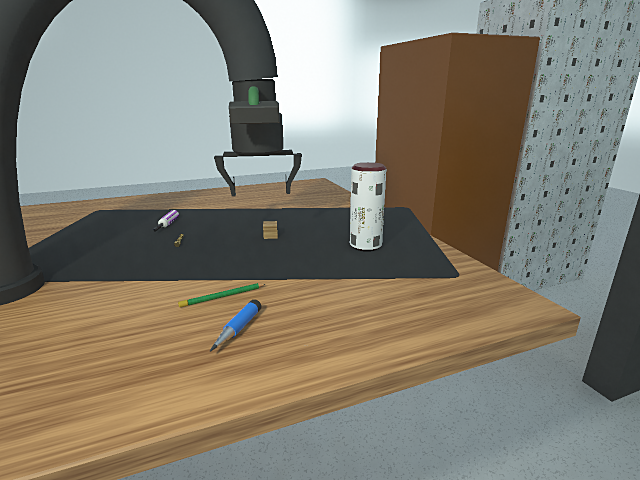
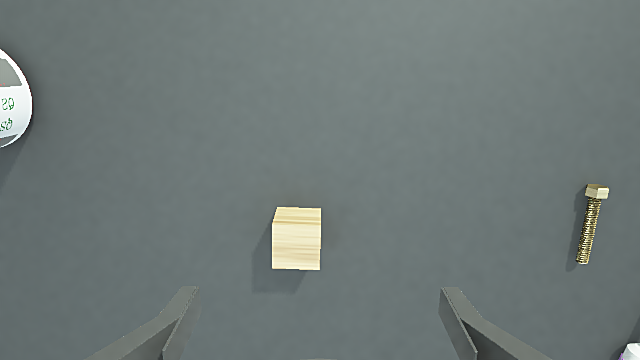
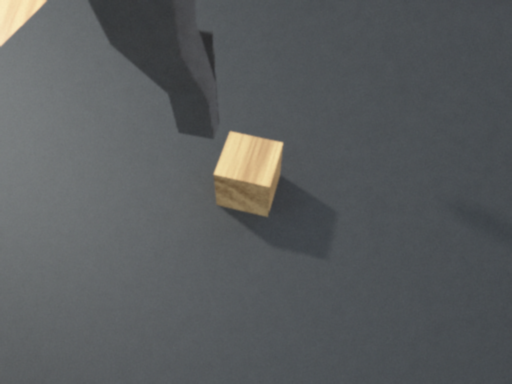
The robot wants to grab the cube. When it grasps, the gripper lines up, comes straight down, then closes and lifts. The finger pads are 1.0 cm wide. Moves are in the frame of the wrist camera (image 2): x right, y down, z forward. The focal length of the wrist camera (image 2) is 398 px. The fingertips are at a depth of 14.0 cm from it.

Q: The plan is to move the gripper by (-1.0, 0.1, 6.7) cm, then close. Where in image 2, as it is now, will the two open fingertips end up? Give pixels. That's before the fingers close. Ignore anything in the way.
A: (219, 263) and (381, 263)

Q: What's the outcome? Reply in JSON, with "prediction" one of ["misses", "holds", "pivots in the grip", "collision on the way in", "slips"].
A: {"prediction": "holds"}

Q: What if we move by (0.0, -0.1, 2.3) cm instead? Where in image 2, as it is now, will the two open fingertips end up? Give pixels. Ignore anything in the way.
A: (217, 279) and (422, 280)

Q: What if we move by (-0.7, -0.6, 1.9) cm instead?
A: (196, 270) and (406, 271)

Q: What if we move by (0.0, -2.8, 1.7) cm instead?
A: (213, 214) and (426, 215)

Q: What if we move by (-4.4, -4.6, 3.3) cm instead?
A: (121, 171) and (314, 171)
